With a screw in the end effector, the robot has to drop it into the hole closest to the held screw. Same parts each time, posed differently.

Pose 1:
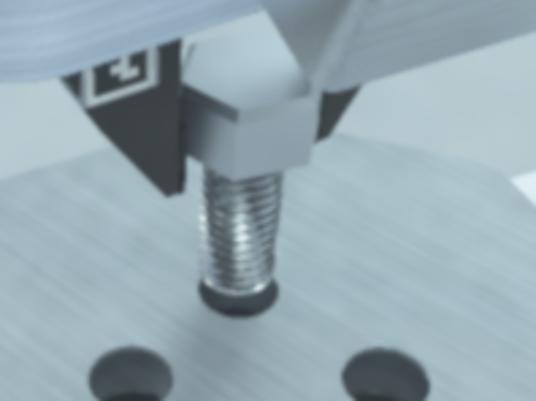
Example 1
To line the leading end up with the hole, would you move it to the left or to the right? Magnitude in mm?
Right, 1 mm
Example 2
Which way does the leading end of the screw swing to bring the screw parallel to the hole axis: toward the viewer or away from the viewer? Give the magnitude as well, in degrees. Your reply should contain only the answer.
0°
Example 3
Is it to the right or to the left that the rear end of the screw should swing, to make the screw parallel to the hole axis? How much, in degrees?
0°
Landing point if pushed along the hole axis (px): [234, 294]

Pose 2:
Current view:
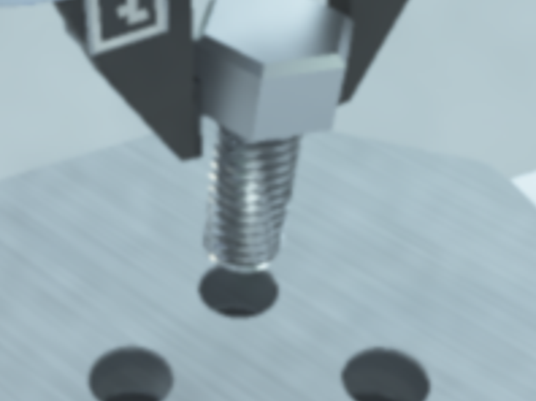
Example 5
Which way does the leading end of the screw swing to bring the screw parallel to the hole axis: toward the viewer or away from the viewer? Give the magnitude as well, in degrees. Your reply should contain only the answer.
Away, 2°
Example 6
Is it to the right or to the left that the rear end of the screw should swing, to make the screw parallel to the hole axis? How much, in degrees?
Left, 3°
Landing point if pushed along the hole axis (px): [236, 309]
